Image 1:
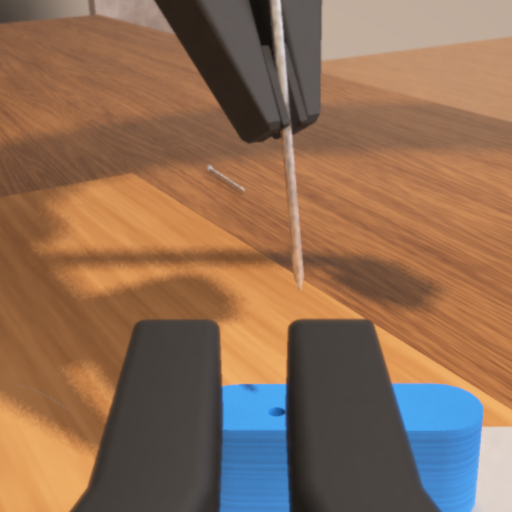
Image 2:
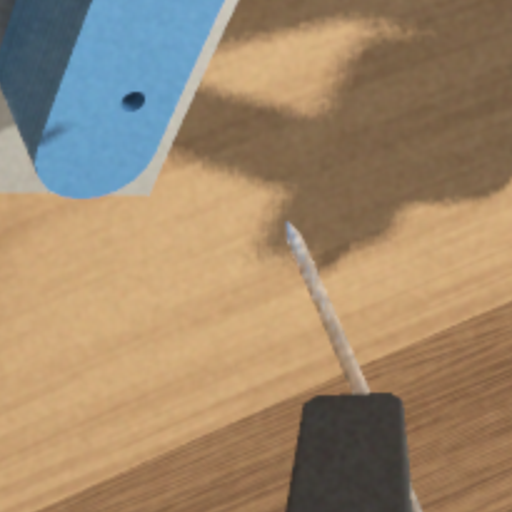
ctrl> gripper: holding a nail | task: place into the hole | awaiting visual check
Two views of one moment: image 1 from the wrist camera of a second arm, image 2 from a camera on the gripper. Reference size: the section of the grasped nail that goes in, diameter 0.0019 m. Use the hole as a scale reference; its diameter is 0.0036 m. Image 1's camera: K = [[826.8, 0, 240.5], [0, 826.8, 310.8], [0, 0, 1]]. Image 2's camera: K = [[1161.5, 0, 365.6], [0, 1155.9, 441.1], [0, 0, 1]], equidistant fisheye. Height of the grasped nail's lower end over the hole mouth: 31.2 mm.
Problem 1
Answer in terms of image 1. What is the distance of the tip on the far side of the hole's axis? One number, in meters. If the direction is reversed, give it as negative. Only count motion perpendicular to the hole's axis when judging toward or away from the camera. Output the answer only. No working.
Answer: -0.0077
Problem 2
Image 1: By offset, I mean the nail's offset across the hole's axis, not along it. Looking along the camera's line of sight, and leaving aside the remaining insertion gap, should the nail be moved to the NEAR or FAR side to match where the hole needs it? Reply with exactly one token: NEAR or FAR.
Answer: FAR
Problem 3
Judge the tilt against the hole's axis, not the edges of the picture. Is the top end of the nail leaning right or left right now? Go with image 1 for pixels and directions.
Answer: Left
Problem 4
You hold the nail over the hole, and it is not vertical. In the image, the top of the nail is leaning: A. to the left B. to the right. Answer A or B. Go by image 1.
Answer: A
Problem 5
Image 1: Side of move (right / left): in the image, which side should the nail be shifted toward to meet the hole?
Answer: Left
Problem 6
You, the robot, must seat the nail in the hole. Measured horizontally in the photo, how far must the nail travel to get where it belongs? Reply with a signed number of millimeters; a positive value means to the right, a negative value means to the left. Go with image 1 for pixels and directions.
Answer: -5.3 mm
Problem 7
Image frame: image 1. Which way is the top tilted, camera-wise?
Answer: Away from the camera.
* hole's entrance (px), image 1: [276, 411]
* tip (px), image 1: [300, 290]
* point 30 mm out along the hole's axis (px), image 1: [272, 281]
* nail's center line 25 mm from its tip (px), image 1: [288, 156]
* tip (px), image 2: [286, 221]
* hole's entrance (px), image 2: [133, 101]
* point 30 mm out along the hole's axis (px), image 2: [213, 247]
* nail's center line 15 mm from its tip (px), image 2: [327, 314]
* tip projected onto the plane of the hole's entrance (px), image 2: [194, 73]
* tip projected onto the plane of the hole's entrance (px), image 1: [302, 431]
